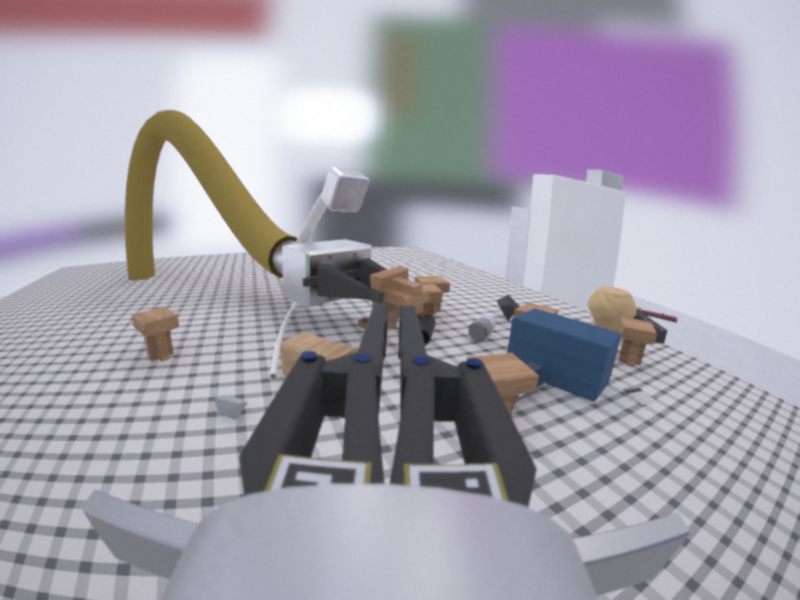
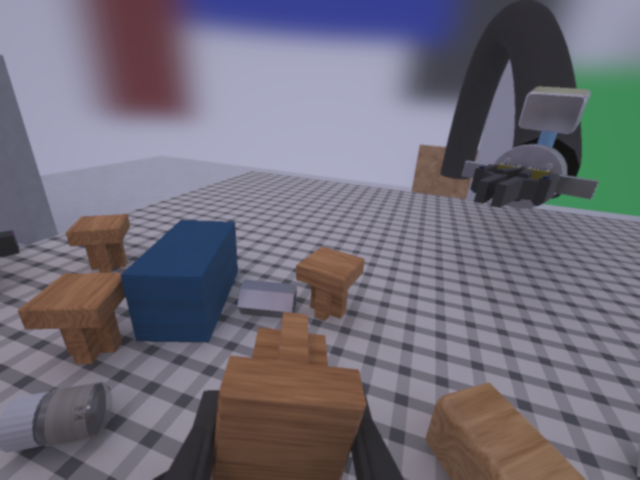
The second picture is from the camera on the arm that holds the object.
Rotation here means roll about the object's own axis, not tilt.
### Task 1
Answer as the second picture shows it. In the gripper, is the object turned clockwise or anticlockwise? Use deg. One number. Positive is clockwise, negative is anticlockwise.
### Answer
8
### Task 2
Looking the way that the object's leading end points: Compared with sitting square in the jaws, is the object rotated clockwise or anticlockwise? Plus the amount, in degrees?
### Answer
8° clockwise
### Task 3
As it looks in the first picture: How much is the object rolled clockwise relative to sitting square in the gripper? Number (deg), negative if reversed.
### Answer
-8
